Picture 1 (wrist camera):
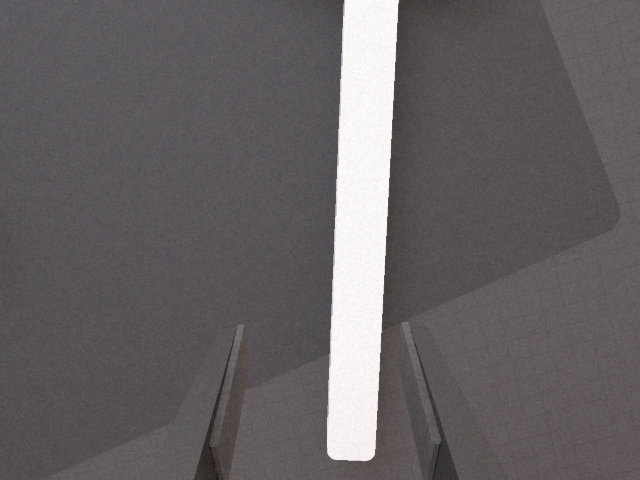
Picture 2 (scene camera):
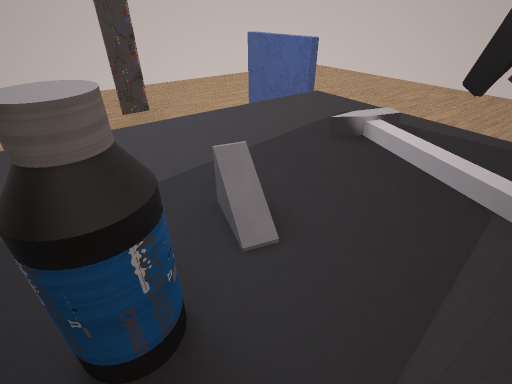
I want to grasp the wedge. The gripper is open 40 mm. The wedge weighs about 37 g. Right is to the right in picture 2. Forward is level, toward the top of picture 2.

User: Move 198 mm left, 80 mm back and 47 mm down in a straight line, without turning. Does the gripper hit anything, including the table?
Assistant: Yes
